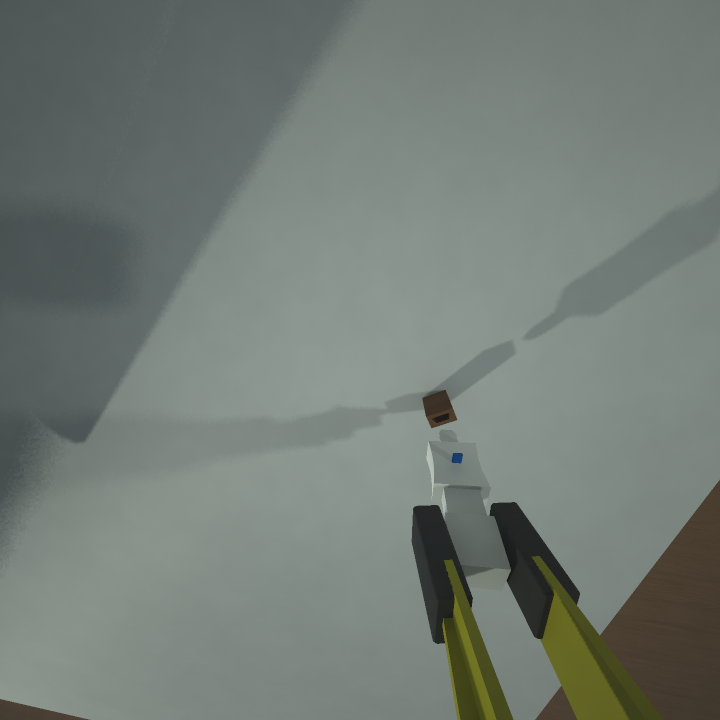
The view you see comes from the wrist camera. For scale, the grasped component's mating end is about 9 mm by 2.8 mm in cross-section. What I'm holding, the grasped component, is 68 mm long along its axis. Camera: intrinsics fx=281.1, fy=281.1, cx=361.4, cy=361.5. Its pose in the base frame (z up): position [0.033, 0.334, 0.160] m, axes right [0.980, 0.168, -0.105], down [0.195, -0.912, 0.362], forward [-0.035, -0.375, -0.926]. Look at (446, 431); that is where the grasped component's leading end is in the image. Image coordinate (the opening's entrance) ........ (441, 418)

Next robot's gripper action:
Tilt the grasped component's back end 3° right and 8° to the near side, pivoting on its tip. Twist it 24° counterclockwise, as seen from its back end. Move the grasped component 0.0006 m left and 0.0036 m to the near side. Then push it straight in.
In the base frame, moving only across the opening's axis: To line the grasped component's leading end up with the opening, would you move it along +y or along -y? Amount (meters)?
+y, 0.0029 m
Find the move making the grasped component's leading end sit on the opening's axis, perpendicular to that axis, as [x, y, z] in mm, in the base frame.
[-2.2, 2.9, 0.0]
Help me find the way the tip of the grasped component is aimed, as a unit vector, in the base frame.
[-0.02, 0.14, -0.99]
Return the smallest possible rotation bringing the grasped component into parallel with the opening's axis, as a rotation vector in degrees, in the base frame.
[-8, -1, 0]
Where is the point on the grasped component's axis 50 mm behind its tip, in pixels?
(466, 522)
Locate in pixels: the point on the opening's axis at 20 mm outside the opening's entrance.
(448, 440)
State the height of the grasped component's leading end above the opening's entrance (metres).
0.0072 m
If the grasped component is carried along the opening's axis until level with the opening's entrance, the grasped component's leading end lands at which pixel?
(444, 423)
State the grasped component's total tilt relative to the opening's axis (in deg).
8°
